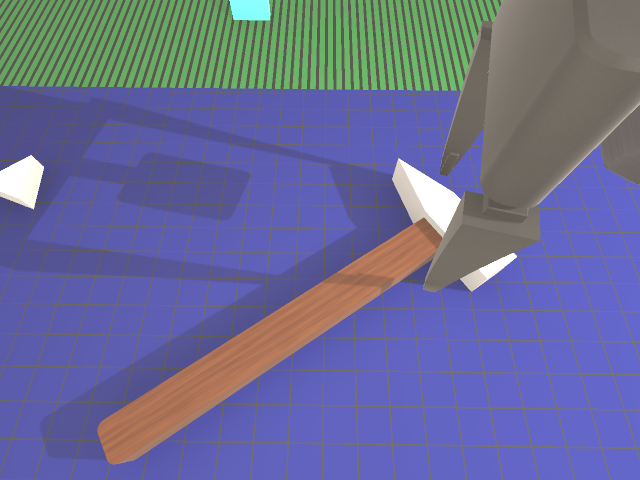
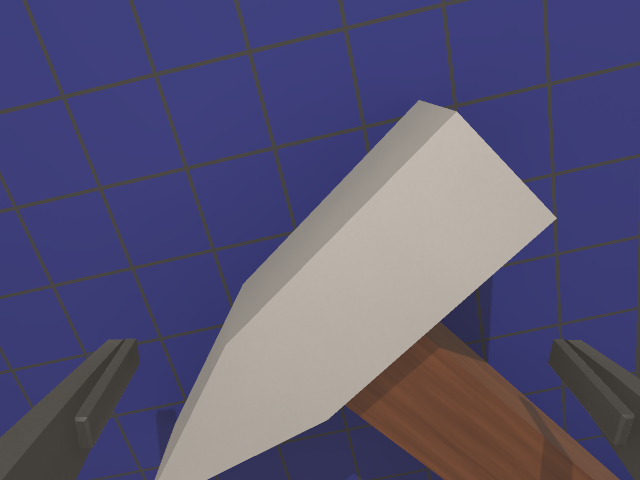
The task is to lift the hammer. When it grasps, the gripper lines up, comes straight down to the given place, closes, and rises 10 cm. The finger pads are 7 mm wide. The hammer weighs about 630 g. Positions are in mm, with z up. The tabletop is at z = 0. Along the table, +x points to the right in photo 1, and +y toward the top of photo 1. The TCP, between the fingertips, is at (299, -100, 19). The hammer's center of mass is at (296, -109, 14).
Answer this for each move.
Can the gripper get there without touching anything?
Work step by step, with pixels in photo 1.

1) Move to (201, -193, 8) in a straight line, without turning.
Path of the gripper's tip: (436, 225) to (302, 359)
Height above the table: 19 mm to 8 mm
After 15 mm, a finger hits the hammer at (431, 178).
Answer: No.
